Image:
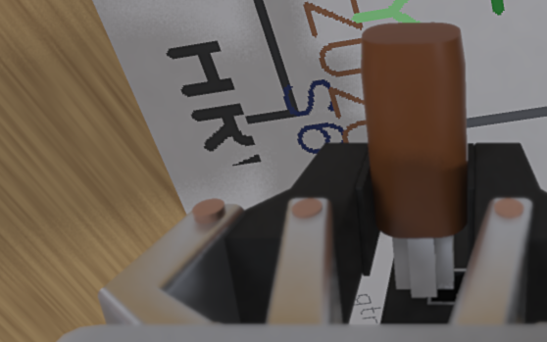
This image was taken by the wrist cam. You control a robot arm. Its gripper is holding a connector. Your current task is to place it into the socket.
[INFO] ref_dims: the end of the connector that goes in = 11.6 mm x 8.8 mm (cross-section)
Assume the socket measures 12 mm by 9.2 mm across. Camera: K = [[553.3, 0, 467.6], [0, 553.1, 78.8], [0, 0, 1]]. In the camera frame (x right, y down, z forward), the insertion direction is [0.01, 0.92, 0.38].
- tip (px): [426, 278]
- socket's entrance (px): [445, 282]
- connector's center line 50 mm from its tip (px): [412, 55]
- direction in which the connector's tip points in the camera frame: [0.02, 0.92, 0.40]
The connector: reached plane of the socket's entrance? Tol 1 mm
no
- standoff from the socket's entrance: 4.0 mm
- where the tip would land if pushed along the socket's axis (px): [426, 293]
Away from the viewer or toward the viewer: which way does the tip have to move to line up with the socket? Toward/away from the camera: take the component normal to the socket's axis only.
away
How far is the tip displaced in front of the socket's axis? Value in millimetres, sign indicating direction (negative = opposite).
2.8
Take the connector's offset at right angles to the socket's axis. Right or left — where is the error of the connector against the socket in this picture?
Left
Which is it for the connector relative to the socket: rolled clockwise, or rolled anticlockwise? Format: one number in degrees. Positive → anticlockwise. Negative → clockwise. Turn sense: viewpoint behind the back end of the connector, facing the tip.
1
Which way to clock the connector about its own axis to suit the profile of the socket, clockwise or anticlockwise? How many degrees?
clockwise, 1 degree
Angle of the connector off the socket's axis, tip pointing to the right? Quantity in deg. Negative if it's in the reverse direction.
1
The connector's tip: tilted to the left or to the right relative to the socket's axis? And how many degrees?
right, 1 degree
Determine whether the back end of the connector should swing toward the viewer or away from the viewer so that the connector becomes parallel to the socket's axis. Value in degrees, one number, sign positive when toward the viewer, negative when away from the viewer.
-1
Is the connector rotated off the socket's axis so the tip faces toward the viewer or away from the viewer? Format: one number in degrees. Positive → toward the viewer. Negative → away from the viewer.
-1
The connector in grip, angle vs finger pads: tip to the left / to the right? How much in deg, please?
right, 1 degree
